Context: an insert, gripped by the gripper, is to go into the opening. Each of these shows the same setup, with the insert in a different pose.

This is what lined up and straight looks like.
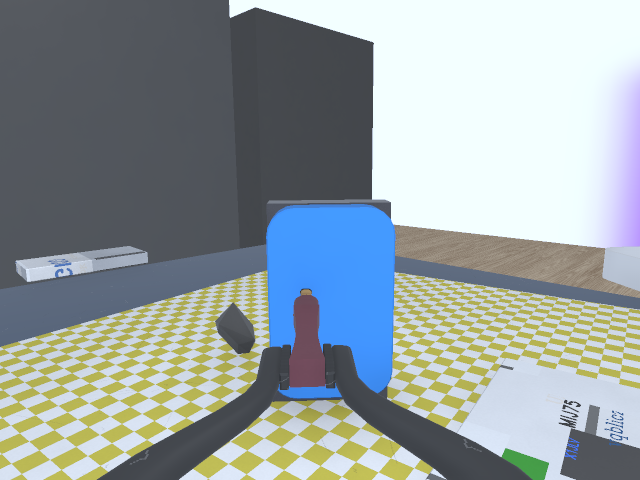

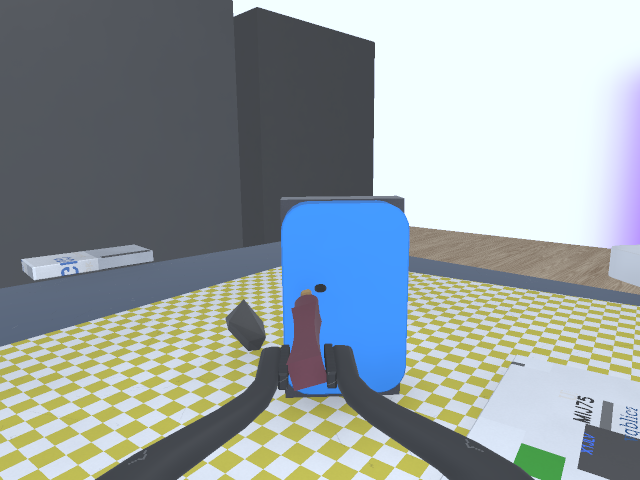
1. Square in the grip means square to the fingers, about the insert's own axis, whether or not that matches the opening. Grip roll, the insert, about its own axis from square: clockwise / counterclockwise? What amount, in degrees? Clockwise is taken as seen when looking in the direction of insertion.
14.9 degrees counterclockwise
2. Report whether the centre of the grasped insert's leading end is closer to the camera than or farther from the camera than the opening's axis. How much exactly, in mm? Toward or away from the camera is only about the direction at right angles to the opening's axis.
1.2 mm farther
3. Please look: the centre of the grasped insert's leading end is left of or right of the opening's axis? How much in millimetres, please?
5.8 mm left
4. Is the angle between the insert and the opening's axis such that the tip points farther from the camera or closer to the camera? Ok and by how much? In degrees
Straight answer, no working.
0.0 degrees
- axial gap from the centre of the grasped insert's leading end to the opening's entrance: 1.1 mm

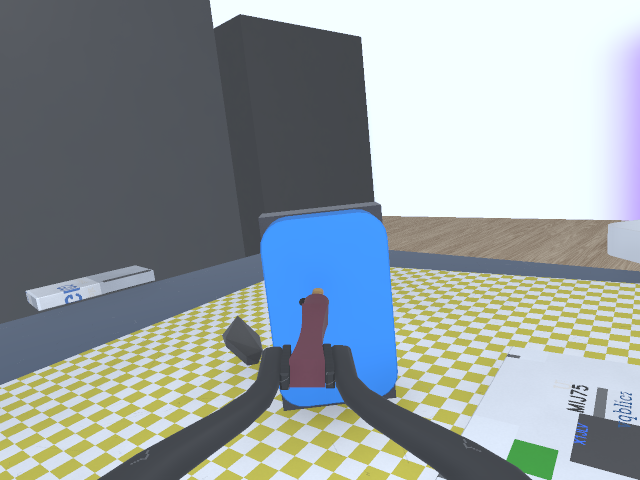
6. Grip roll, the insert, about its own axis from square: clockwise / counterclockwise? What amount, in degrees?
0.0 degrees
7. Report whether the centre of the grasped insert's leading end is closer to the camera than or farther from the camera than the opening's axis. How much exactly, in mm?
4.8 mm closer
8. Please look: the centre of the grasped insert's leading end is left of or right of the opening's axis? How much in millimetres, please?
5.5 mm right
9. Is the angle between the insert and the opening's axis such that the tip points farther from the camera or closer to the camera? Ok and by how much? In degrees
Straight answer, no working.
0.4 degrees closer
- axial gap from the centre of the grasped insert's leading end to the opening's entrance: 2.4 mm

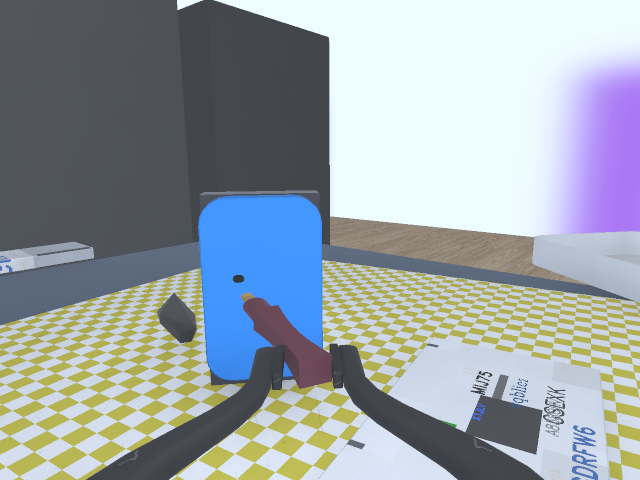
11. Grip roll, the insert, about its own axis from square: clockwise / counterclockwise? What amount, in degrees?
0.1 degrees counterclockwise
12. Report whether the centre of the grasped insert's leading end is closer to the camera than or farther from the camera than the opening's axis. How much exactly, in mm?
1.9 mm farther
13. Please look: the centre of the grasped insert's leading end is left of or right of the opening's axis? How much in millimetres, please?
4.3 mm right
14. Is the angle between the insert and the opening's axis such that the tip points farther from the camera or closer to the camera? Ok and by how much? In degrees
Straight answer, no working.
3.7 degrees farther
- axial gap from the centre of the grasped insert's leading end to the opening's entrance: 16.2 mm
